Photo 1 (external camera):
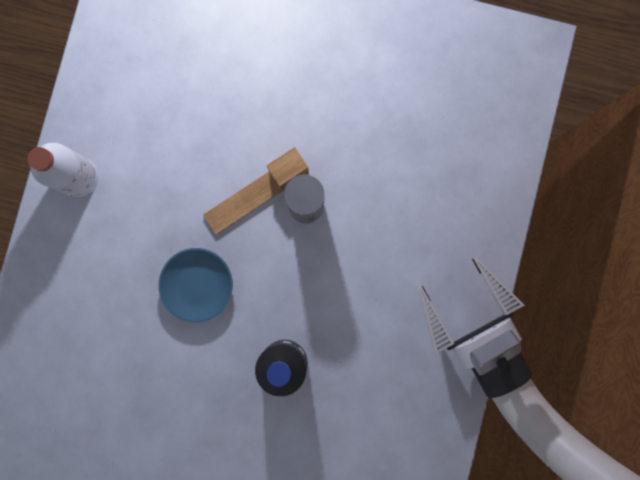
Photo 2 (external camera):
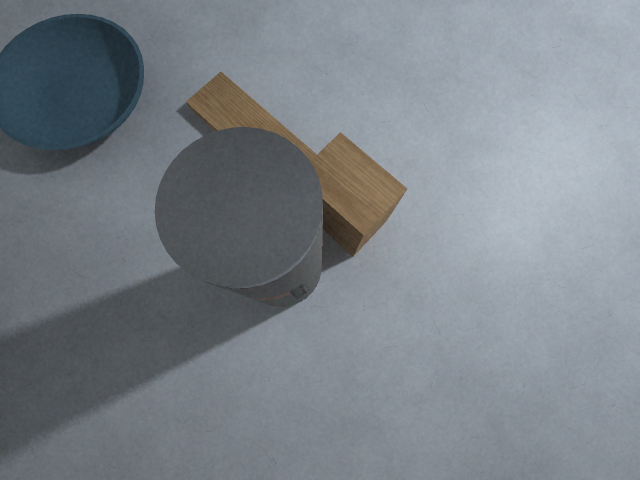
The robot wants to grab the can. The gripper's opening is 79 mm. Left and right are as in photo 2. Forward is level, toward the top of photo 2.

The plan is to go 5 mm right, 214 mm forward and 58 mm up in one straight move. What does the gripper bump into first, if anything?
Nothing
